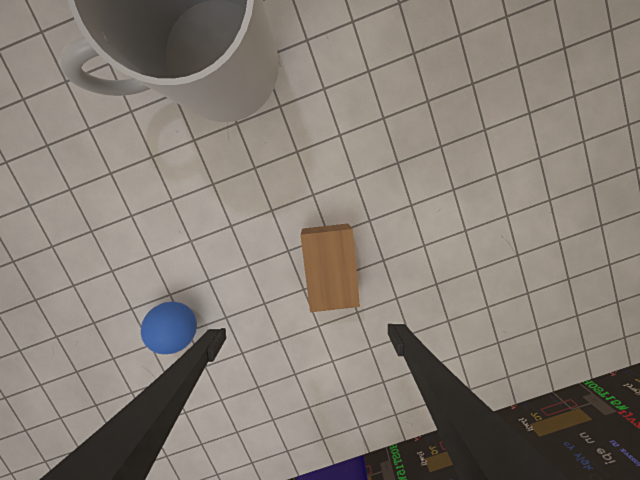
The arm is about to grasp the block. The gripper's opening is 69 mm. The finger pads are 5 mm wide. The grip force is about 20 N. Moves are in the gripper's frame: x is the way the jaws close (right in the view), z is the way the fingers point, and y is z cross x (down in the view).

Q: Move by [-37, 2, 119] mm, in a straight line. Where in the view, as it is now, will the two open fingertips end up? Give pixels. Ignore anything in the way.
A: [221, 266] and [308, 263]

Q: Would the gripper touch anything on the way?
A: Yes.

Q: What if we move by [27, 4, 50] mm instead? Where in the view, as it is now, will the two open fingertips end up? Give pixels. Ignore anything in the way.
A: [297, 297] and [414, 294]

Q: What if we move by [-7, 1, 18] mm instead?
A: [223, 317] and [365, 313]

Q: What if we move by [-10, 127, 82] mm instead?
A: [256, 439] and [347, 436]

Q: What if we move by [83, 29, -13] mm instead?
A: [427, 407] and [595, 402]
